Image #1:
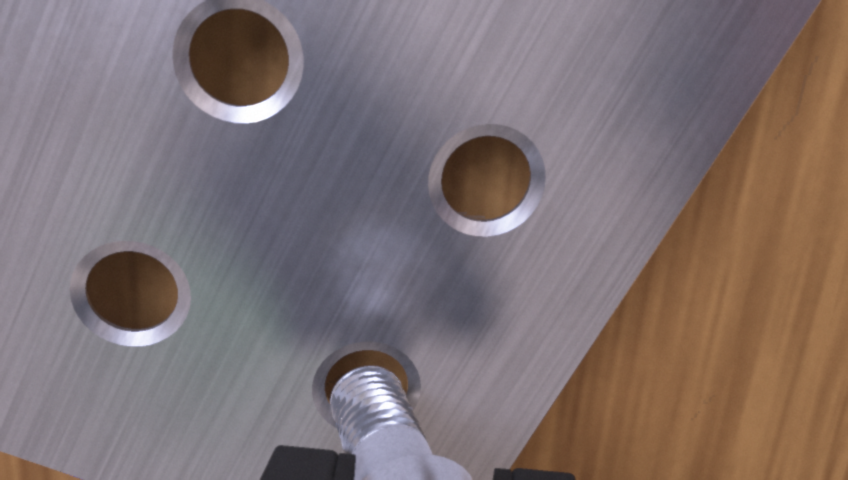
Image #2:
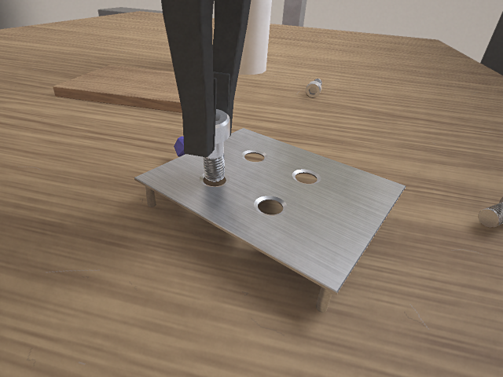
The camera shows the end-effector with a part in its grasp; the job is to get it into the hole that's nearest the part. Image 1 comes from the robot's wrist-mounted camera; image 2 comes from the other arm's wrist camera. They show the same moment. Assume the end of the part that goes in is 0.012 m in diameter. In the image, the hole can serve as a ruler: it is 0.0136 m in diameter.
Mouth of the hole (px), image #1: (366, 389)
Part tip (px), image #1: (366, 396)
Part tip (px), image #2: (214, 175)
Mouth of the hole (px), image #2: (214, 178)
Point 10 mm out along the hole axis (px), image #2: (214, 163)
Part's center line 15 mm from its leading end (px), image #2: (213, 154)
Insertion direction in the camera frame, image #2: [-0.06, 0.83, 0.55]
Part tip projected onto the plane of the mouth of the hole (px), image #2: (214, 178)
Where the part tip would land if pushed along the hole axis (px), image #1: (365, 389)
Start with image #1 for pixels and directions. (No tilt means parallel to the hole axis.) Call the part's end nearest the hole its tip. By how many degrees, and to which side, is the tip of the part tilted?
9.5° to the left
